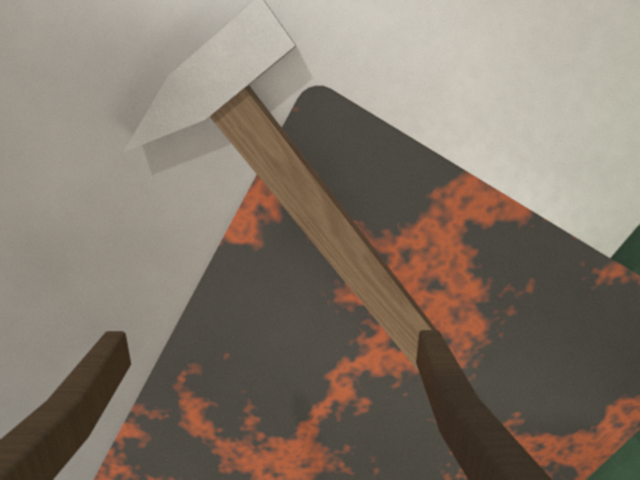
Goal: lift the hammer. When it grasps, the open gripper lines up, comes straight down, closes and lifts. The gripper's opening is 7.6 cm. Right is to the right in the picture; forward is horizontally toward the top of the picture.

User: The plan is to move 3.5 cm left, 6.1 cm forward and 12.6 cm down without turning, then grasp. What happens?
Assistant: It's held firmly, and lifts cleanly.

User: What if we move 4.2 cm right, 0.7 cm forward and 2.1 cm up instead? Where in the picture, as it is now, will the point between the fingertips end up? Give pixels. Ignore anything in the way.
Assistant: [460, 376]

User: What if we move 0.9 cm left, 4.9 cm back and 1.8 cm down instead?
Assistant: [256, 438]

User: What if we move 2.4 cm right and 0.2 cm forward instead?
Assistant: [365, 341]
